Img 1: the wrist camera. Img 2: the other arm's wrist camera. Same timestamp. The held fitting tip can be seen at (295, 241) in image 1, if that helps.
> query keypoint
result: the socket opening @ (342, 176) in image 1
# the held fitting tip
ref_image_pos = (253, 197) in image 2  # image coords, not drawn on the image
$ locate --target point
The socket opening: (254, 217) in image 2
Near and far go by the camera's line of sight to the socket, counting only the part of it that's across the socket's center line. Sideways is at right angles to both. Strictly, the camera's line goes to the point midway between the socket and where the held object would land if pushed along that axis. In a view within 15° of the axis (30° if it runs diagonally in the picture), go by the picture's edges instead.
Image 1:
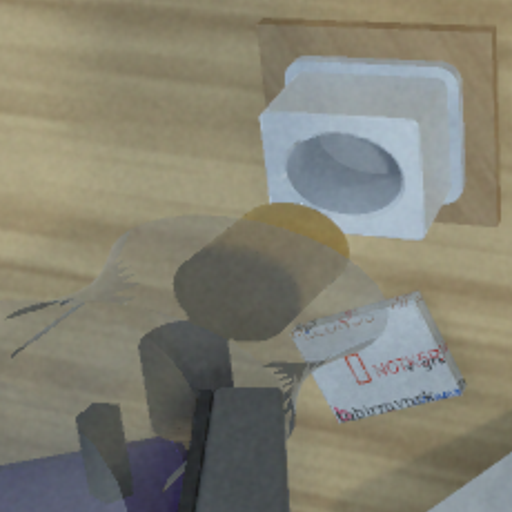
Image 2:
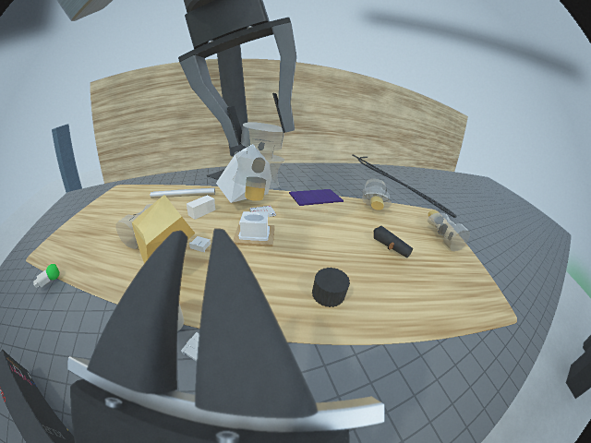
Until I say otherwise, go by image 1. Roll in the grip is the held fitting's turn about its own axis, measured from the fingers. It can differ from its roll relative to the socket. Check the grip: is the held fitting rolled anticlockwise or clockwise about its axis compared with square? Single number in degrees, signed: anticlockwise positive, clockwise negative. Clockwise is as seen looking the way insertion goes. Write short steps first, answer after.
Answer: Across its leading end, its midline runs from (291, 203) to (299, 279)
Square in the fingers, that would run from (293, 203) to (297, 279)
So it's rolled about 3° anticlockwise
Final answer: 3
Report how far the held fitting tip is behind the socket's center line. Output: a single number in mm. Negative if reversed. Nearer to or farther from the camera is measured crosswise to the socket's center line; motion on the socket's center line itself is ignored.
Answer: 0.0
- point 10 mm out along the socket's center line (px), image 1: (323, 203)
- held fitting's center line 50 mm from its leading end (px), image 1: (112, 402)
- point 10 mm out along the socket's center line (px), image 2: (254, 208)
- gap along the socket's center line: 23.2 mm
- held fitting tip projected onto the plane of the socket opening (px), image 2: (254, 217)
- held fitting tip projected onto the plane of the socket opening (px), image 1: (342, 176)
